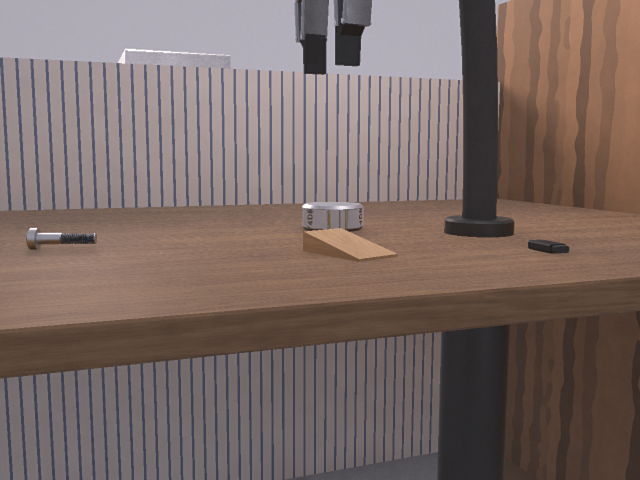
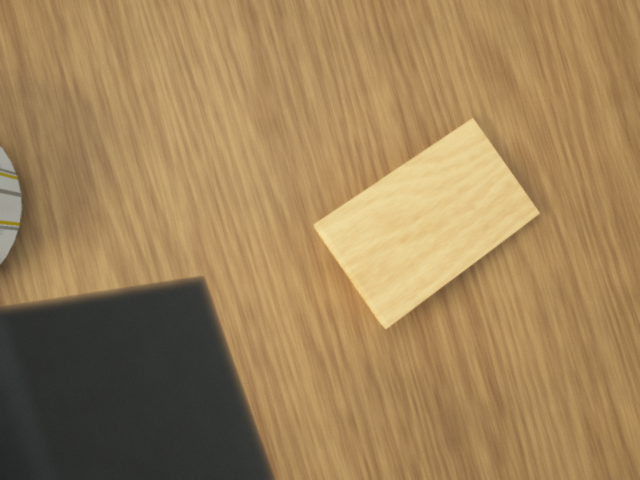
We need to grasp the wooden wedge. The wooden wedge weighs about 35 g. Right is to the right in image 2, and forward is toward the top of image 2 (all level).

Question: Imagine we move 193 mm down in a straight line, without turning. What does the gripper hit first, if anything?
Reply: The wooden wedge
